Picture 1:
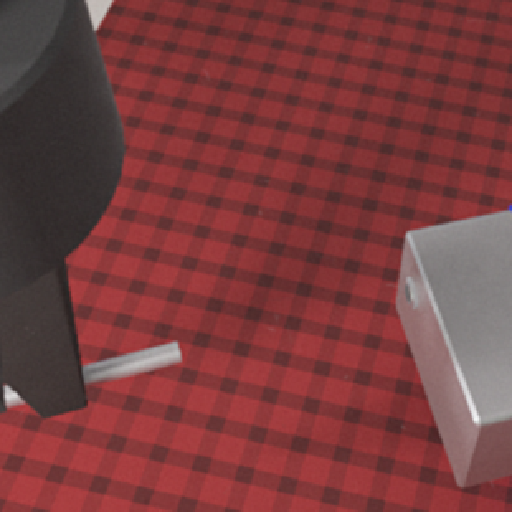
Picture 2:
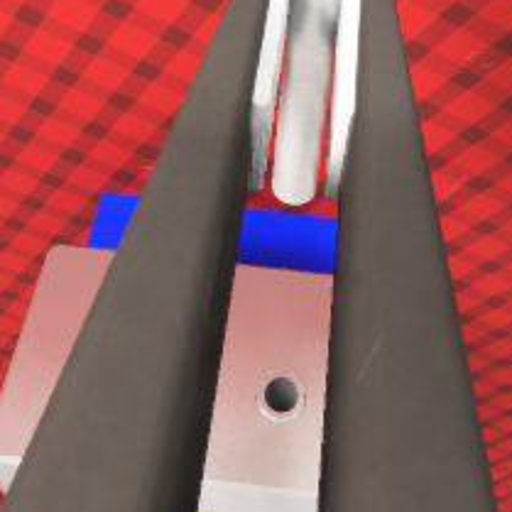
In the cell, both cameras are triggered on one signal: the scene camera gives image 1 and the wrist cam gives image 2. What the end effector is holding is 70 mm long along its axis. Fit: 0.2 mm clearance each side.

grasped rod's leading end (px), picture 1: (179, 351)
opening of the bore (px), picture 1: (407, 293)
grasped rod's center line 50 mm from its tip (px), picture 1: (22, 392)
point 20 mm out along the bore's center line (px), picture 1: (350, 306)
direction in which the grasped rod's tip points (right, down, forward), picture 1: [0.96, -0.22, 0.18]
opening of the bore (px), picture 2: (281, 394)
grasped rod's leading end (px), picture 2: (294, 185)
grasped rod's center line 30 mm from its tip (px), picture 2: (310, 45)
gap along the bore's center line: 77.8 mm
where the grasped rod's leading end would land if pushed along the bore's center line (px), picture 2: (272, 388)
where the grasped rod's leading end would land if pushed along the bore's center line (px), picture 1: (409, 300)
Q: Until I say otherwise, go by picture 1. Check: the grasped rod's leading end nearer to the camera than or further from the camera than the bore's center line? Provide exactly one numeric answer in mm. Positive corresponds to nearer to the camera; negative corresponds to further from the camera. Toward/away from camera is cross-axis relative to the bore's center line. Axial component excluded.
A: 0.1
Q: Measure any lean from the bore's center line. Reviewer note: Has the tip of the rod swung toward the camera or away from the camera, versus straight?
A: The tip has swung 4° toward the camera.
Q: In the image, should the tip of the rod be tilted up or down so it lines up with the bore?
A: down
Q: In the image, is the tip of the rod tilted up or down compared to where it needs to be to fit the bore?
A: up
